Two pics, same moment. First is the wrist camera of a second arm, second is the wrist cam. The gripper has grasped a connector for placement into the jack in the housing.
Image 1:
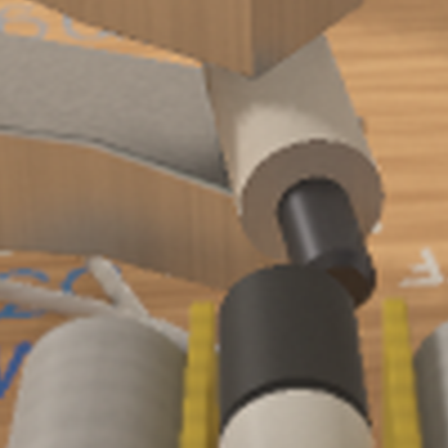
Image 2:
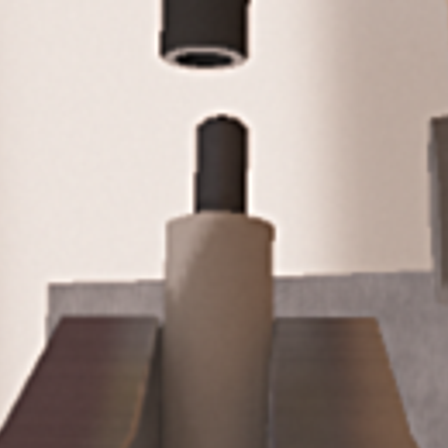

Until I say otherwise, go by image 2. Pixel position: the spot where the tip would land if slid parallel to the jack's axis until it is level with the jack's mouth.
(223, 69)
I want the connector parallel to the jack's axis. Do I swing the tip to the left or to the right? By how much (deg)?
0 degrees
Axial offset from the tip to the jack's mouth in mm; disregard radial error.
5.4 mm
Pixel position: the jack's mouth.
(204, 59)
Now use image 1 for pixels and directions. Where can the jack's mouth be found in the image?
(286, 319)
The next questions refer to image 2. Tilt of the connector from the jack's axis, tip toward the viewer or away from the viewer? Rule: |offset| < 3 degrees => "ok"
away
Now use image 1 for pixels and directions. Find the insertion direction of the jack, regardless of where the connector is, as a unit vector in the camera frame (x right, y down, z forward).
[0.05, 0.47, -0.88]
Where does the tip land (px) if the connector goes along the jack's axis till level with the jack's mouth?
(345, 337)
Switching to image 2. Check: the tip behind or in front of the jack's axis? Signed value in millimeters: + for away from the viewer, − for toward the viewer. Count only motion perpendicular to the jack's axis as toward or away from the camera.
3.6
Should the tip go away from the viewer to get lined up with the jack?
no
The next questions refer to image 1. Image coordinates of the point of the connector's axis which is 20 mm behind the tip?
(292, 141)
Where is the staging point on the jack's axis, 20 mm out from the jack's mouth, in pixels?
(274, 159)
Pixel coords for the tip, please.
(339, 289)
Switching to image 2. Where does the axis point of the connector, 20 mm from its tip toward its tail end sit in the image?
(218, 316)
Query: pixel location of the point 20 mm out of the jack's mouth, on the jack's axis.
(200, 261)
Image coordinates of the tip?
(222, 120)
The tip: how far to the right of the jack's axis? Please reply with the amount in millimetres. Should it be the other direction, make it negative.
2.0
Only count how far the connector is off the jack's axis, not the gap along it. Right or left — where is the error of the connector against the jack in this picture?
Right
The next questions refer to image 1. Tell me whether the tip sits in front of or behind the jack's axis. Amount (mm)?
1.9 mm behind
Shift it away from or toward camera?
Toward
